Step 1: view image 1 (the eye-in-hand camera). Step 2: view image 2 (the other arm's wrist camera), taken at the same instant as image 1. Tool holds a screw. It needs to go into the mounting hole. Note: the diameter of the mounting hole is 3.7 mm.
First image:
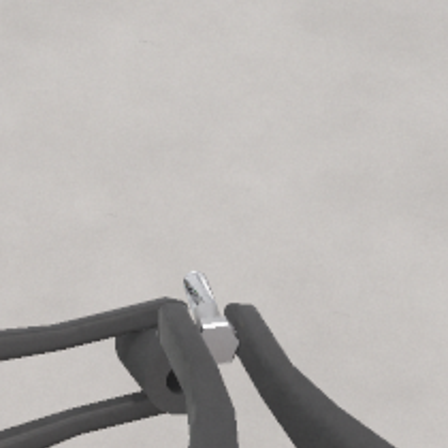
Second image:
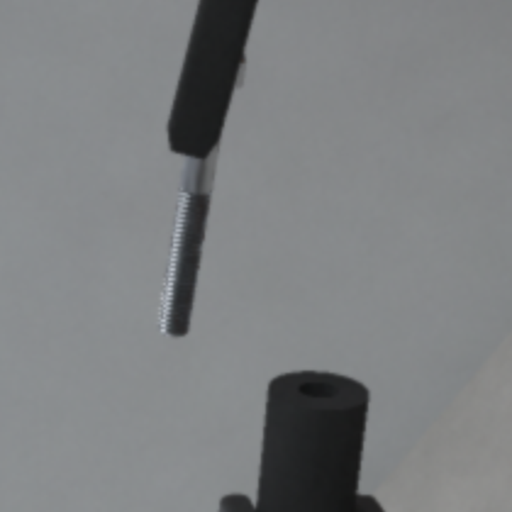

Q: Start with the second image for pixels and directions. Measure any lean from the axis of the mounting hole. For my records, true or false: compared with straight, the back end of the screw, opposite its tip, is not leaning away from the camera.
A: True
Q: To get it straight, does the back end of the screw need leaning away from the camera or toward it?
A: Away from the camera
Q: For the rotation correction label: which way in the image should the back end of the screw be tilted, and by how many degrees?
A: Left, 4.8°
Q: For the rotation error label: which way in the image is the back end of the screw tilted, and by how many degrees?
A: Right, 4.8°
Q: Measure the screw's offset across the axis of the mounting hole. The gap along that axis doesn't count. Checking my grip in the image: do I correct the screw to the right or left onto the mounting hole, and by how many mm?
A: Right, 13.6 mm
